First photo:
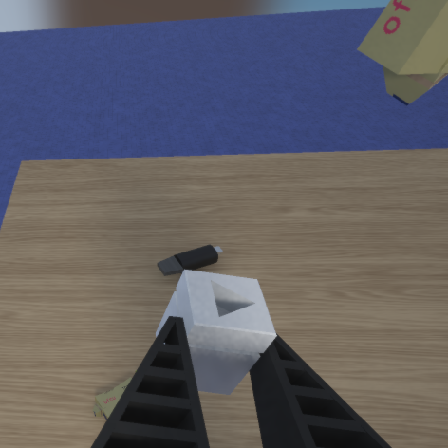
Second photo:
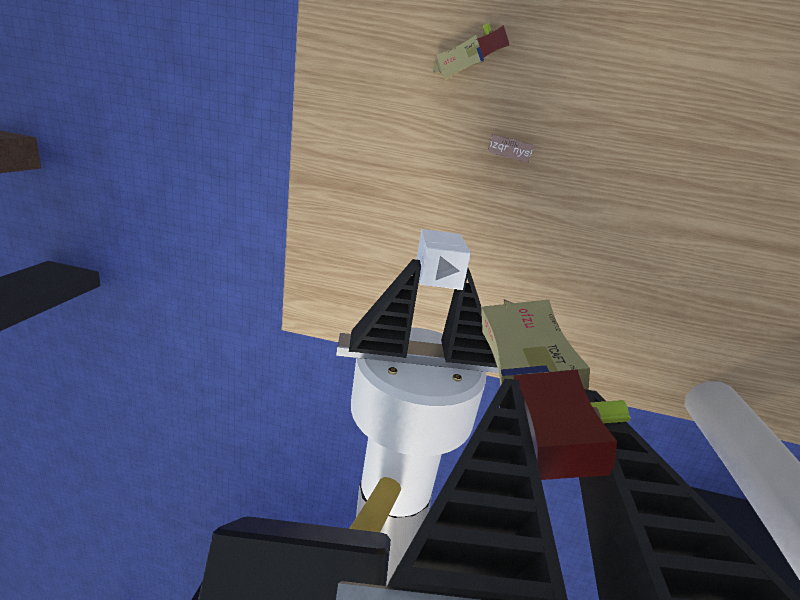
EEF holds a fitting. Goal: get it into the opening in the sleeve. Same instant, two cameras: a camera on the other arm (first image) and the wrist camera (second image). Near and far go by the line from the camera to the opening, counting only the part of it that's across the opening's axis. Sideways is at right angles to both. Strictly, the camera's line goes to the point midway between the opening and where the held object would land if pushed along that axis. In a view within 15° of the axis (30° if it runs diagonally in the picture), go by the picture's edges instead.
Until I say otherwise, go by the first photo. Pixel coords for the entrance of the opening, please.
(228, 299)

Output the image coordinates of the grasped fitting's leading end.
(403, 98)

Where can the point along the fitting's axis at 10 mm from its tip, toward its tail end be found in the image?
(439, 45)

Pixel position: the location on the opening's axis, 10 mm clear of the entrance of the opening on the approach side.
(243, 274)

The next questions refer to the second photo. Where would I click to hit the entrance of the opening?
(445, 269)

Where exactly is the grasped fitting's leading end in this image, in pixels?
(510, 306)

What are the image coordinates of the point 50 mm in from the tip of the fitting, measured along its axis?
(549, 398)

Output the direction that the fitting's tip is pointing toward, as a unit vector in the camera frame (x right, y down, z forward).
[0.03, -0.46, 0.89]

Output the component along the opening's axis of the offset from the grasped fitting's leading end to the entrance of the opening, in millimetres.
53.8 mm

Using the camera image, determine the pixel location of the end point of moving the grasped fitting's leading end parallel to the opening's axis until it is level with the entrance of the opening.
(480, 256)

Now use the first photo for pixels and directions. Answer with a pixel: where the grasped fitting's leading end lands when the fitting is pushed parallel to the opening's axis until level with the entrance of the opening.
(275, 283)

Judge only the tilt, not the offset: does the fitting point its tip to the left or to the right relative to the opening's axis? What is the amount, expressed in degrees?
Right, 1 degree

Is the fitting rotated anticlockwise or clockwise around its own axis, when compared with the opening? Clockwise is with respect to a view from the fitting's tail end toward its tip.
Anticlockwise

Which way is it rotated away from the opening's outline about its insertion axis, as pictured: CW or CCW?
CCW

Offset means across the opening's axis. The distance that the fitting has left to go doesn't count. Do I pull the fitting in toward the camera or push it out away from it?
Pull it in toward the camera, 15.7 mm.

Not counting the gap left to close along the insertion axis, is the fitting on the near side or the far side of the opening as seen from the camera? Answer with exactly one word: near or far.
far

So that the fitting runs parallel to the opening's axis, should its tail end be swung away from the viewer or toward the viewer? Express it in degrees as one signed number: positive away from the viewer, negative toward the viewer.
4

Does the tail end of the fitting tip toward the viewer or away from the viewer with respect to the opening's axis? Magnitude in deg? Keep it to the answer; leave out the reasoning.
Toward, 4 degrees

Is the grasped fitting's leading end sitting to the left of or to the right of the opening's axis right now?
Right

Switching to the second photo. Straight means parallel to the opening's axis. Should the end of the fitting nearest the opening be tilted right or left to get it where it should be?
left
